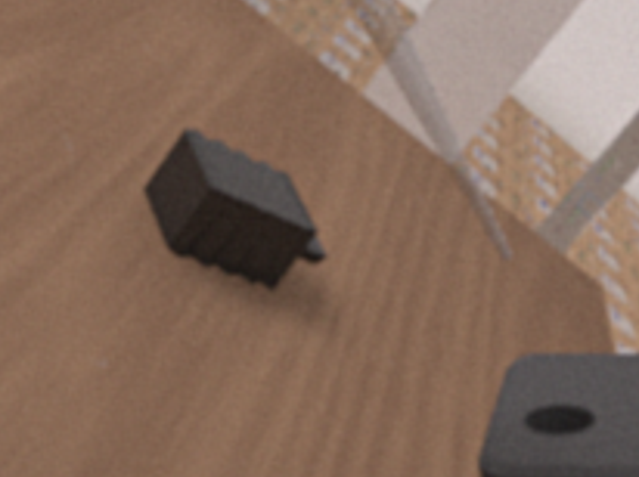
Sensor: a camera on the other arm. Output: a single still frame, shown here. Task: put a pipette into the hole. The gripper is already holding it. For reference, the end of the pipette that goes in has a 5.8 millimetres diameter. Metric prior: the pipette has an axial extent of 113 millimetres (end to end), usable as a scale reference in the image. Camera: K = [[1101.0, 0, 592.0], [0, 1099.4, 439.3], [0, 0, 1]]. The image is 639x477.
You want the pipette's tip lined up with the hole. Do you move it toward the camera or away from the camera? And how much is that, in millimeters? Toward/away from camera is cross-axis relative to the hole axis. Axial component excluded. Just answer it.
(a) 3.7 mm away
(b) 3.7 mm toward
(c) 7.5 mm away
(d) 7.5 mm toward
b
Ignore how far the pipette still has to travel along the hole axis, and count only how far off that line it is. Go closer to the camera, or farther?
Closer.
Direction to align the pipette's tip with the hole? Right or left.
right
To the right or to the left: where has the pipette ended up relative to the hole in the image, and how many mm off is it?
To the left, 5.0 mm
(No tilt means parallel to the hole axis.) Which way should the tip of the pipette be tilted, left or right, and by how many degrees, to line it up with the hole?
Left, 25 degrees
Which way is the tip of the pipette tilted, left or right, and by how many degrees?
Right, 25 degrees
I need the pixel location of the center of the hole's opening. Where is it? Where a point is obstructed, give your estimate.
(559, 419)
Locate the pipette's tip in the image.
(507, 258)
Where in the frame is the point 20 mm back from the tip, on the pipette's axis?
(413, 79)
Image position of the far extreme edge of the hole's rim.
(558, 404)
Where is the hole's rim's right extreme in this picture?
(595, 418)
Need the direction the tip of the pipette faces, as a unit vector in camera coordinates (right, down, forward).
[0.41, 0.78, 0.48]
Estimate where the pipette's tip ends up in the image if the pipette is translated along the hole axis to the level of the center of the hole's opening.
(513, 406)
